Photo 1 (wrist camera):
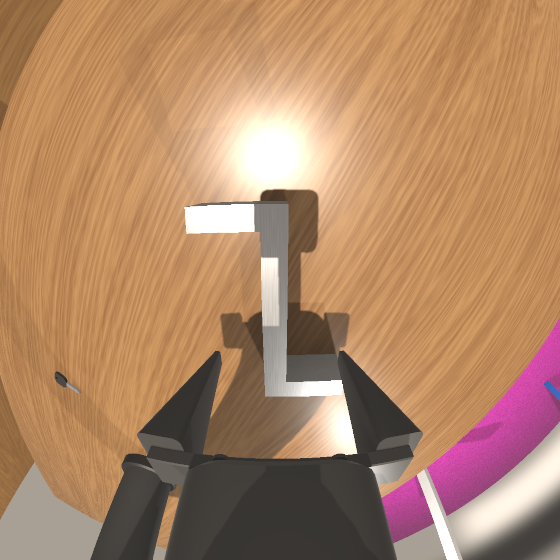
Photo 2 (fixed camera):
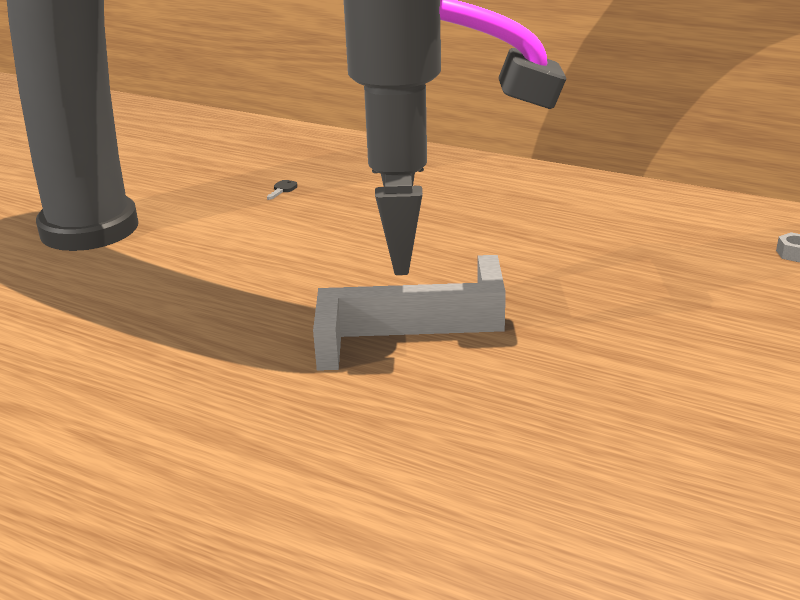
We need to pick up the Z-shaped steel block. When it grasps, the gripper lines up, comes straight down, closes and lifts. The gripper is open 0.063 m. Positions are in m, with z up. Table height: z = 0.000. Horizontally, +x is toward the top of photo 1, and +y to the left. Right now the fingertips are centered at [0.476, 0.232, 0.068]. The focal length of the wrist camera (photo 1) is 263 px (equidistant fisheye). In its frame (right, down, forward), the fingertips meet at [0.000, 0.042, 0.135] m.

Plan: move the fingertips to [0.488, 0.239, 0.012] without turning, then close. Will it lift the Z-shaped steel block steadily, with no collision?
Yes

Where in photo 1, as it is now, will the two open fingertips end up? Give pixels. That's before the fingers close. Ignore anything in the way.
[225, 297] and [314, 297]

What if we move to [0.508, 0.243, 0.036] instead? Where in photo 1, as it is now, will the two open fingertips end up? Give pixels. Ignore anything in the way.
[208, 282] and [314, 282]
